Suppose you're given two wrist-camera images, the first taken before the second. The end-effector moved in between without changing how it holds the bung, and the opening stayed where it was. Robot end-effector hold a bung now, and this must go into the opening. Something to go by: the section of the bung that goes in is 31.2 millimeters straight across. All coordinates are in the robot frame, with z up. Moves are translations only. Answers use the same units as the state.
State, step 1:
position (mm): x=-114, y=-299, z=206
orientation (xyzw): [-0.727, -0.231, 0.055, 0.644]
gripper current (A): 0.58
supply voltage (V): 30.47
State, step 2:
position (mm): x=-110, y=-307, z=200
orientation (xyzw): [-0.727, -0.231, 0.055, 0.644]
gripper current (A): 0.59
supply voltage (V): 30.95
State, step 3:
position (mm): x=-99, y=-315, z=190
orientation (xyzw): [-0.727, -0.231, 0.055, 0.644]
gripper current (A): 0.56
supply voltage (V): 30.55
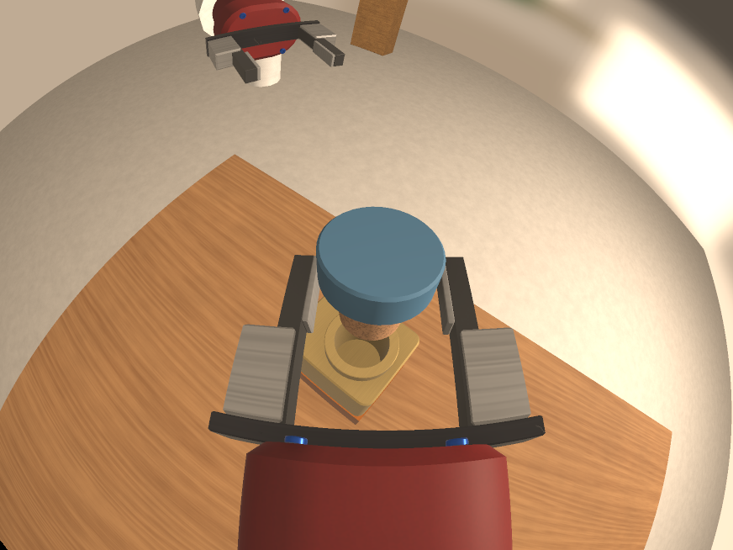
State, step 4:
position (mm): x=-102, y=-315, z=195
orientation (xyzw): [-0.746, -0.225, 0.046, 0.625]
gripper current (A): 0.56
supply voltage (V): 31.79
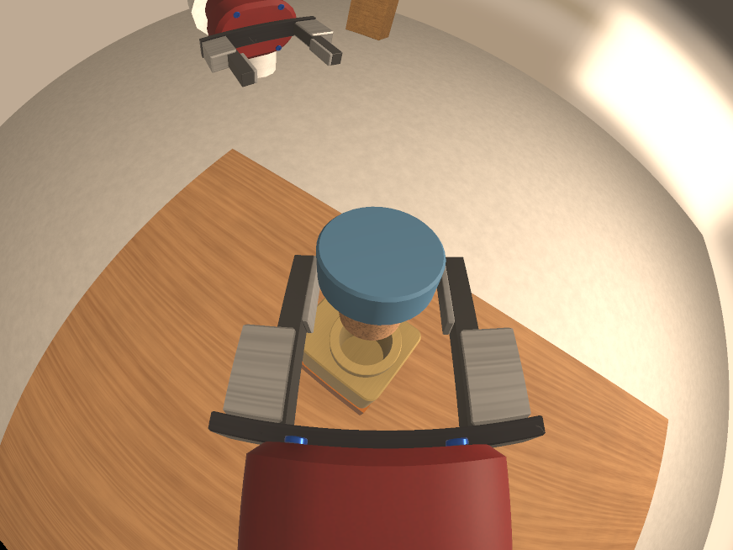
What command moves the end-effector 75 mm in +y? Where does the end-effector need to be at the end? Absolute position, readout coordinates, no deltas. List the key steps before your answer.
Now at x=-102, y=-315, z=195
Move by x=0, y=75, z=0
x: -102 + 0 = -102
y: -315 + 75 = -240
z: 195 + 0 = 195
=> x=-102, y=-240, z=195
